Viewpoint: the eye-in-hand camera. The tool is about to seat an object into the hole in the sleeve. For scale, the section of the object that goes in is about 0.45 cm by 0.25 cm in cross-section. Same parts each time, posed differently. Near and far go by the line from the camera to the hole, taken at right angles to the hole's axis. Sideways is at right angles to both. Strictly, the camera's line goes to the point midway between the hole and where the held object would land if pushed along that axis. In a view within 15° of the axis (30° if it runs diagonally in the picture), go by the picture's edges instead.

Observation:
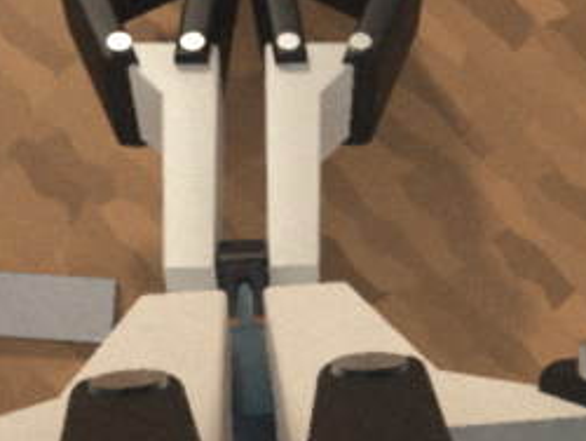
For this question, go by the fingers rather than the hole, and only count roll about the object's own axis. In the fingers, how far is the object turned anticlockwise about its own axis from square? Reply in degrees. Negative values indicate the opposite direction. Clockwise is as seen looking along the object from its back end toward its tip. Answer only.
0

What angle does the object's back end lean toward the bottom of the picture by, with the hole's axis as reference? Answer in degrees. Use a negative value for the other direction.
0

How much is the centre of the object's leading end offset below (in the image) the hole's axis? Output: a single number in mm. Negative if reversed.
-0.2
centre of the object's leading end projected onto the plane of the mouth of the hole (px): [245, 292]
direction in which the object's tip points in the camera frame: [-0.11, -0.20, 0.97]

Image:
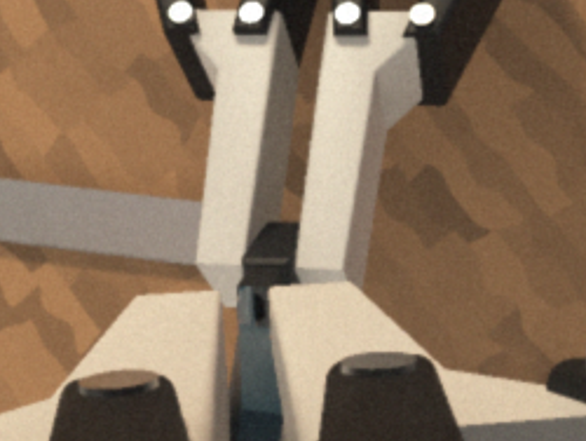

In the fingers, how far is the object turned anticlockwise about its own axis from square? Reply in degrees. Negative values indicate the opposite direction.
-13

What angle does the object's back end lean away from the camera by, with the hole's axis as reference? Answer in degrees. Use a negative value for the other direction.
-17

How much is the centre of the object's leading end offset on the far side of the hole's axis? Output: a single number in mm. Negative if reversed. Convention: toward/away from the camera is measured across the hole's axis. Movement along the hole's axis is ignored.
-3.9
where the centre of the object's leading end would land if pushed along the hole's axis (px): [254, 283]
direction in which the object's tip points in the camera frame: [-0.11, -0.19, 0.97]

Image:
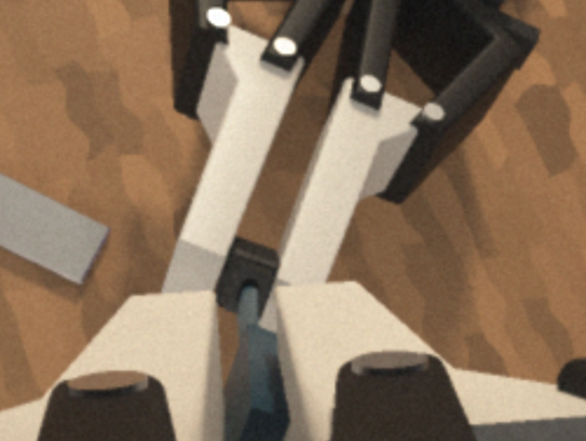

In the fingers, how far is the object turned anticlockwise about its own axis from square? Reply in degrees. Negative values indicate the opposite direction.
-23

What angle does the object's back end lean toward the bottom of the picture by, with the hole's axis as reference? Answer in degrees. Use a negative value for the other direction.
0

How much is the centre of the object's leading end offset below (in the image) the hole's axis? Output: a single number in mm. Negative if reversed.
-0.1
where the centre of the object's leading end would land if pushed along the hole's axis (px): [246, 293]
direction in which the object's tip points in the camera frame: [-0.11, -0.19, 0.98]

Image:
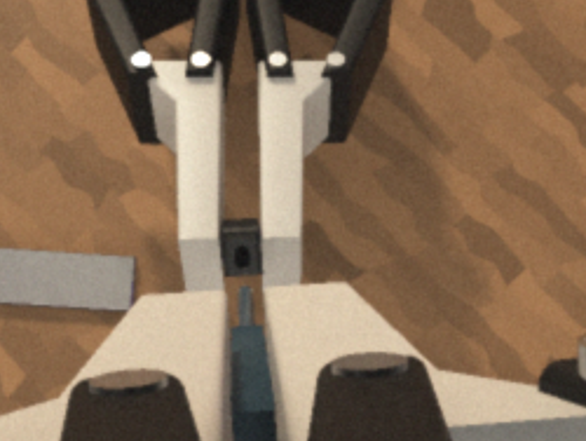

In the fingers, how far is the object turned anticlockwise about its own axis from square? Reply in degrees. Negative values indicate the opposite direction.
0

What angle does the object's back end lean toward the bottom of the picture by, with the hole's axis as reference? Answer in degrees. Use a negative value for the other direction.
0

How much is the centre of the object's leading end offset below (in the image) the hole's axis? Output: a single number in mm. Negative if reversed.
0.0
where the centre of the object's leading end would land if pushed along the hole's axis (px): [242, 257]
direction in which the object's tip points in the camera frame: [-0.11, -0.19, 0.97]
